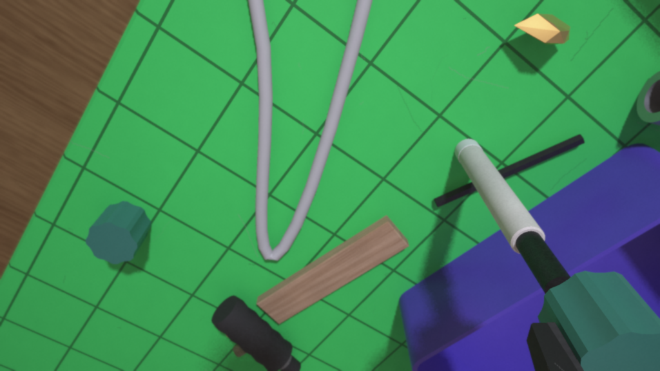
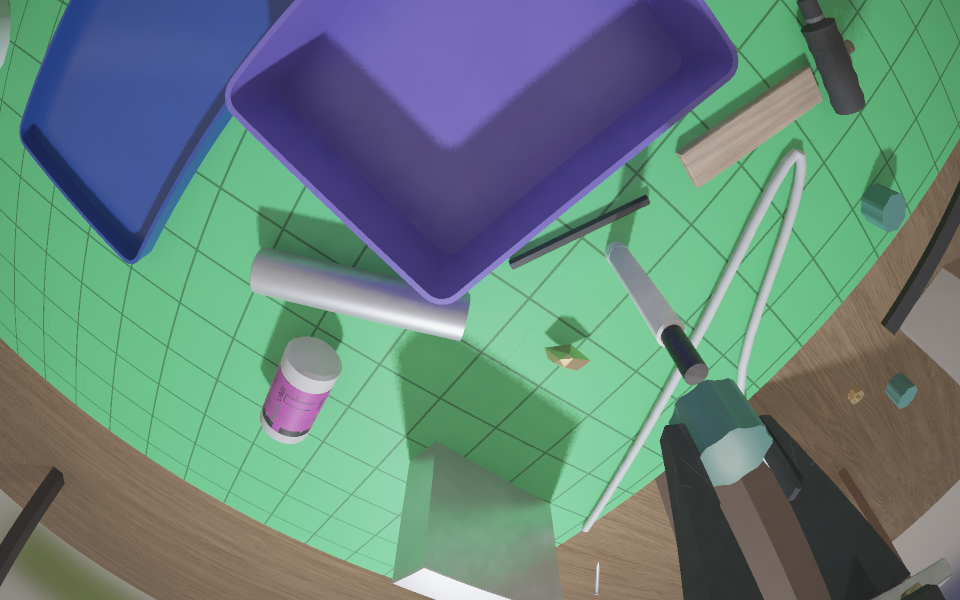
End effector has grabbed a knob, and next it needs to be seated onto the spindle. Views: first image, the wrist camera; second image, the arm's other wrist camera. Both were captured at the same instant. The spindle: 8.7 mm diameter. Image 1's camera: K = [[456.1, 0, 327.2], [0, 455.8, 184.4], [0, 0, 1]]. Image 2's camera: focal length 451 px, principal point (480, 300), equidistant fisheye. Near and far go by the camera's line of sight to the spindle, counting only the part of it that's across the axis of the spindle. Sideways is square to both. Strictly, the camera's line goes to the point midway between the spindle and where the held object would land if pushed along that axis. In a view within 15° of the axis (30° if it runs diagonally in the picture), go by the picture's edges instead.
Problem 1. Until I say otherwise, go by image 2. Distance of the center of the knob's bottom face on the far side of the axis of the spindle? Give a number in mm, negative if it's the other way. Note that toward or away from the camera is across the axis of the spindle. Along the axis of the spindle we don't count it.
3.0

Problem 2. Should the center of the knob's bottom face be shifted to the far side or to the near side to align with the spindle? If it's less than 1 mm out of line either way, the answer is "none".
near side

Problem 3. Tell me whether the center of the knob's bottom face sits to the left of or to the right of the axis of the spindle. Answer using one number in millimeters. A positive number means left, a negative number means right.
3.0

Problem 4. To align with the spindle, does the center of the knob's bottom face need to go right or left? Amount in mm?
3.0 mm right

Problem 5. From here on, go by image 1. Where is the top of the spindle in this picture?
(559, 288)

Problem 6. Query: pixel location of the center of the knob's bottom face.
(585, 306)

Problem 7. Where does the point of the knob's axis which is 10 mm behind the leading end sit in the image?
(605, 334)

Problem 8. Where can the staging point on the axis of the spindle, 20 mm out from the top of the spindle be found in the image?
(594, 340)

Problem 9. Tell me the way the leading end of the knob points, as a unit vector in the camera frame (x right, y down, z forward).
[0.02, -0.47, 0.88]

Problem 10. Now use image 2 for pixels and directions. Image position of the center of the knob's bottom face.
(705, 409)

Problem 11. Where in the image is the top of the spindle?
(696, 374)

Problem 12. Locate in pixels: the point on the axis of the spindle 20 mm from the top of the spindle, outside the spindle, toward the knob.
(721, 416)

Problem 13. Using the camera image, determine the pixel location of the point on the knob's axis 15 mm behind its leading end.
(725, 443)

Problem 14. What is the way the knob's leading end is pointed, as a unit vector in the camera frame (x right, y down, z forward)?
[-0.02, -0.47, 0.88]

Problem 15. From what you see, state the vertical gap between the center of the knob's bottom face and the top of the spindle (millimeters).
12.1

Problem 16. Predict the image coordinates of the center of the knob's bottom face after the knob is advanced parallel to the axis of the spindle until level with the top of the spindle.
(691, 385)

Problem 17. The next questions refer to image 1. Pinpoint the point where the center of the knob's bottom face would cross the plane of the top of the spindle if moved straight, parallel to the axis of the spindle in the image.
(564, 276)

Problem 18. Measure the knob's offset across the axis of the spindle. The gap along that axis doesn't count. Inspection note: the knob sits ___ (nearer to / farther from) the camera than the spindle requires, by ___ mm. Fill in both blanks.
Nearer to, 3.0 mm

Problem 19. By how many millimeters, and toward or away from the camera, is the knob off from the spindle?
3.0 mm toward the camera.
